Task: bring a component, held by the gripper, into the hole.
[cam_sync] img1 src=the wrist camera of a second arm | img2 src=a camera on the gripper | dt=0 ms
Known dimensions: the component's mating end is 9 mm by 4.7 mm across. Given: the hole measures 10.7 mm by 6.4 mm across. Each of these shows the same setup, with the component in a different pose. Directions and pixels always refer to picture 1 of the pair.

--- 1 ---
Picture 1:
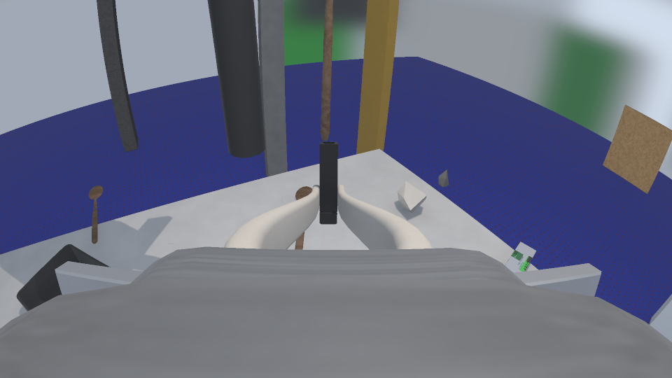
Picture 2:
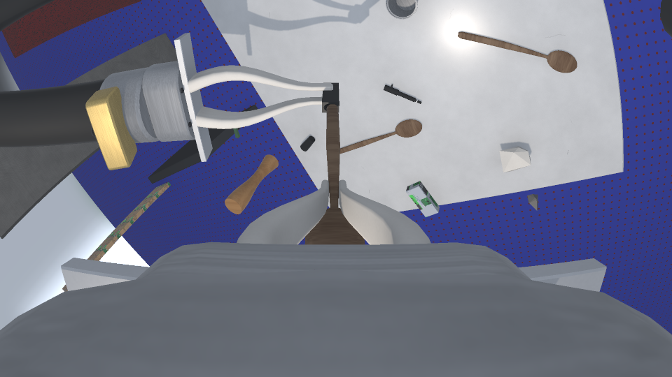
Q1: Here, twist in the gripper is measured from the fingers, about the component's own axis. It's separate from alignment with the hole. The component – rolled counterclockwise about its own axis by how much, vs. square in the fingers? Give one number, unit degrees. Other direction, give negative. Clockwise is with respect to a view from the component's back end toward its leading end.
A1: 0.0
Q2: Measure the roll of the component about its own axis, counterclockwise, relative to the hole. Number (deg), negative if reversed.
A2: 0.0
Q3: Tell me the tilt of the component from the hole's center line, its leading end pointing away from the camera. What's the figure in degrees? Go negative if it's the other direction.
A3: -0.7
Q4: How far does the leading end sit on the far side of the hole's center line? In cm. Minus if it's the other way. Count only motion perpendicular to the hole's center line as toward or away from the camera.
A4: 0.15
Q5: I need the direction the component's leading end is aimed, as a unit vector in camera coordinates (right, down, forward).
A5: [-0.03, 0.97, 0.22]

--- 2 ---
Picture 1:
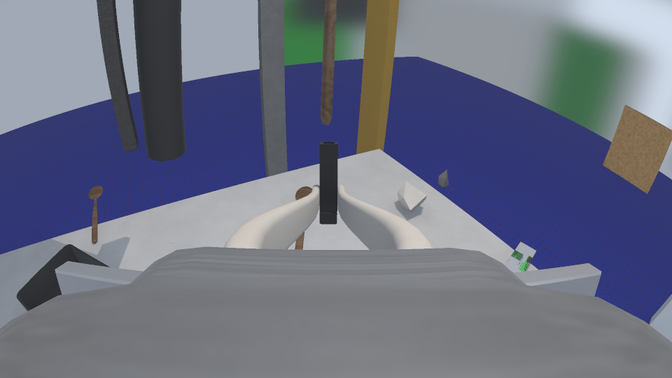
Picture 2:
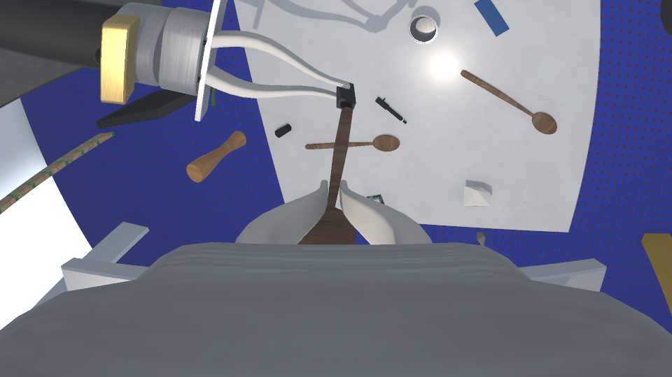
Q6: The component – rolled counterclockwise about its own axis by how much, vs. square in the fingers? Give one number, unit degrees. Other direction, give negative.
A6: 0.0
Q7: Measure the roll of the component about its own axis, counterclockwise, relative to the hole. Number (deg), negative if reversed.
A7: 18.6
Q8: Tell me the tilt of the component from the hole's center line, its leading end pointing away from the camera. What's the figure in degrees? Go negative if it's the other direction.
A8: 5.8
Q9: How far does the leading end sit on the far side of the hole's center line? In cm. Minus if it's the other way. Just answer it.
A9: 0.00
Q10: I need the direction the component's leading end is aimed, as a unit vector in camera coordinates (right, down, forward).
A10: [-0.04, 0.94, 0.33]

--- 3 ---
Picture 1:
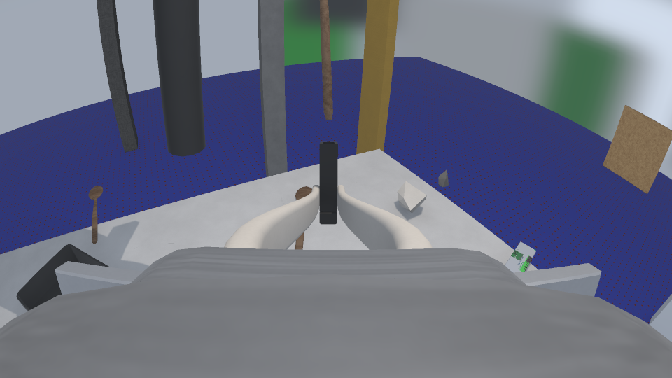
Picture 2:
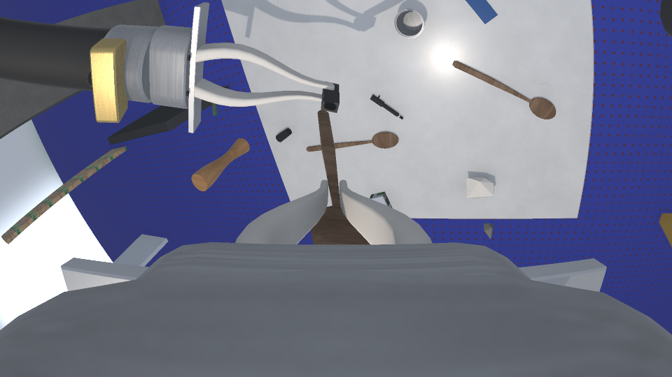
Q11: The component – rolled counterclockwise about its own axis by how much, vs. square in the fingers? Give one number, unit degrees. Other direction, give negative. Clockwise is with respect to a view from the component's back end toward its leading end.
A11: -14.8
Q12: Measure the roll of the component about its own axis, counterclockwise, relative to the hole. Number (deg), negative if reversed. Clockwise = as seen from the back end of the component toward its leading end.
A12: -1.2
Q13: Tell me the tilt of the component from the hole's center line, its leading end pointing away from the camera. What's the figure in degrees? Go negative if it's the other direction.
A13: -4.6
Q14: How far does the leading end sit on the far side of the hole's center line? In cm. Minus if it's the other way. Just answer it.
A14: -0.58
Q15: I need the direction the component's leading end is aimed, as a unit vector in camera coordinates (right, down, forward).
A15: [0.04, 0.99, 0.16]

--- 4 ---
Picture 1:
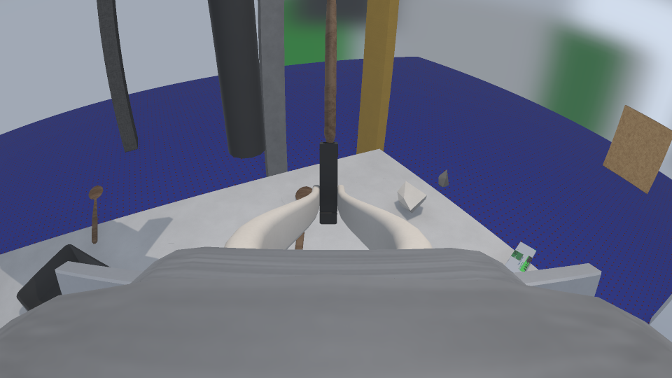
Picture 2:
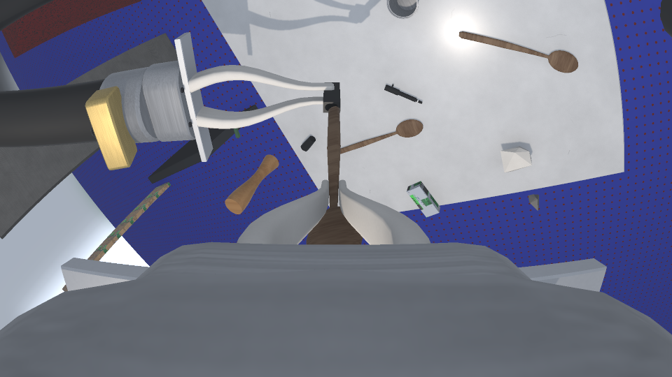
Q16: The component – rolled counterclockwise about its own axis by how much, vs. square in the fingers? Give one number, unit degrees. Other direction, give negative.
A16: 19.1
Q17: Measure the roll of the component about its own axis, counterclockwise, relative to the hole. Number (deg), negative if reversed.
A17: 19.1
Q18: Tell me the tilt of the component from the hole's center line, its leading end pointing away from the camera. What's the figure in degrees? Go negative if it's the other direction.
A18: 0.0
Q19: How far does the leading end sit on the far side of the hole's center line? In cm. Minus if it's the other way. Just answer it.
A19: 0.18
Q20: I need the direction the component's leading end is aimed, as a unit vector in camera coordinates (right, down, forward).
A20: [-0.01, 0.97, 0.23]

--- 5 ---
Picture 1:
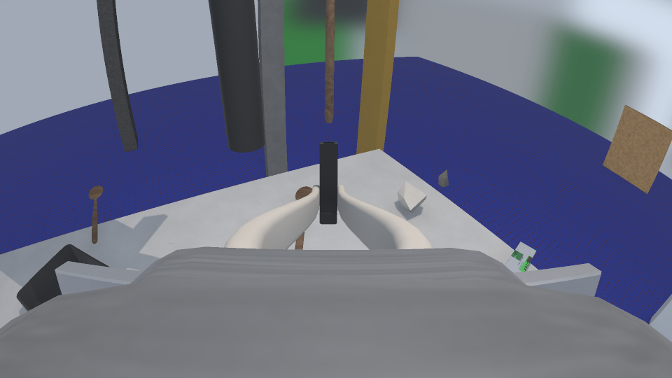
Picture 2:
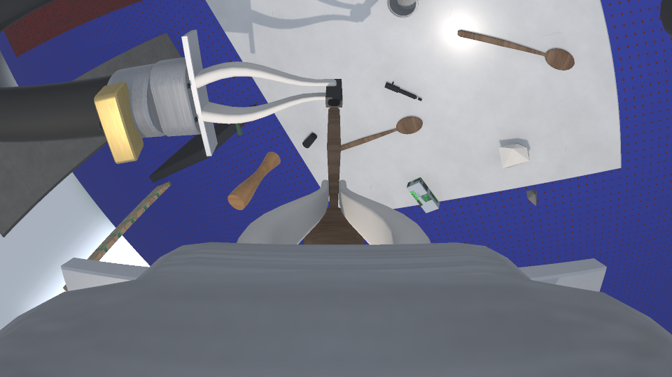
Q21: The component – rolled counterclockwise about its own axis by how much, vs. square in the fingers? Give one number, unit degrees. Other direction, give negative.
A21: 0.0
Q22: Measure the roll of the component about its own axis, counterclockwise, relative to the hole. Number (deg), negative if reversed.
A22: 0.0
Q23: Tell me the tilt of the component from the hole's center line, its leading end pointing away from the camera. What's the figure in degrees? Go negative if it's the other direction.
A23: 0.0
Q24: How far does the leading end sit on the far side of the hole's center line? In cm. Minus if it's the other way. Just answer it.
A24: 0.00
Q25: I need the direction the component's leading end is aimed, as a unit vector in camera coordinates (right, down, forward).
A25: [-0.01, 0.97, 0.23]
